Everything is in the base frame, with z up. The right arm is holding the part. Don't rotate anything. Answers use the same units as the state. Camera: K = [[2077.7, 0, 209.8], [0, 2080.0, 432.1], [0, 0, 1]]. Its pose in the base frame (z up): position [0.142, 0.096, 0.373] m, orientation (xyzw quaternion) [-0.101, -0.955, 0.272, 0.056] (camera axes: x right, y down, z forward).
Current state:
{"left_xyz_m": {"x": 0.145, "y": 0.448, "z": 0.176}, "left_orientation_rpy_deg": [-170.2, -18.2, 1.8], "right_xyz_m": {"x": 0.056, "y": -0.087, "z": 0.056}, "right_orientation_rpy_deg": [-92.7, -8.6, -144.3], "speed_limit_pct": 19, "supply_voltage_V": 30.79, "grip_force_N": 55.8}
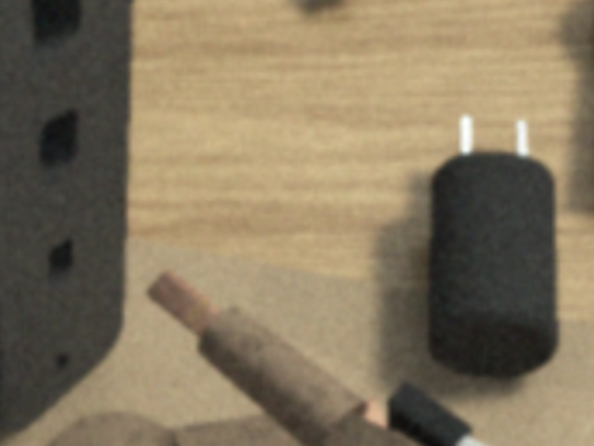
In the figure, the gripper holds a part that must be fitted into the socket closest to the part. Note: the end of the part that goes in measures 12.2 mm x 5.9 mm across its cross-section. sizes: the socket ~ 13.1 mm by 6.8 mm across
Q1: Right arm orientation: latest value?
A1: [-92.7, -8.6, -144.3]

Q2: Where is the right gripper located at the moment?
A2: {"x": 0.056, "y": -0.087, "z": 0.056}
